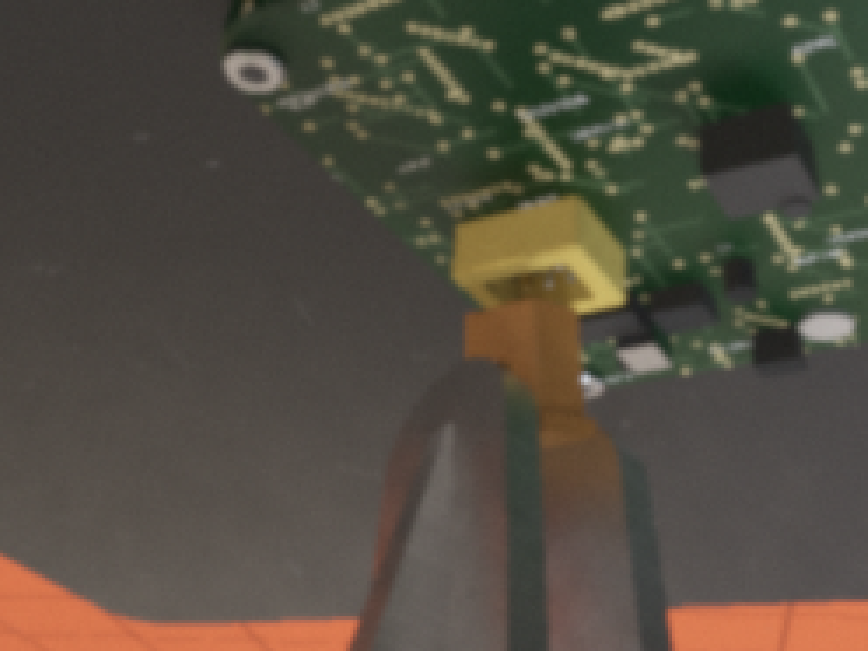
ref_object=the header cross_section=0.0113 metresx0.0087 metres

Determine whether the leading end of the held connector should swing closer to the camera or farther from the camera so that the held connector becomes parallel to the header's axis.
Farther

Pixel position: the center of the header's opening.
(539, 290)

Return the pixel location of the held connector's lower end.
(520, 311)

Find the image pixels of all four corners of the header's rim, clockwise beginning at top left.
(479, 282), (566, 262), (598, 298), (514, 316)

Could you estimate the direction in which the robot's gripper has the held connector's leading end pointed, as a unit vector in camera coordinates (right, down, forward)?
[-0.05, -0.89, 0.45]

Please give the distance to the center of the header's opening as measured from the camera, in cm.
14.0 cm

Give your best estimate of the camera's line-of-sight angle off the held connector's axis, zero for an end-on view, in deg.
75

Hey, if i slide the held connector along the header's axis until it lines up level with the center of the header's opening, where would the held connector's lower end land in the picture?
(521, 292)

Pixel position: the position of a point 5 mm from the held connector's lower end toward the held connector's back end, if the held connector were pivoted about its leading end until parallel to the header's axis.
(518, 350)

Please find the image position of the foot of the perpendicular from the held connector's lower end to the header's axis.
(538, 309)
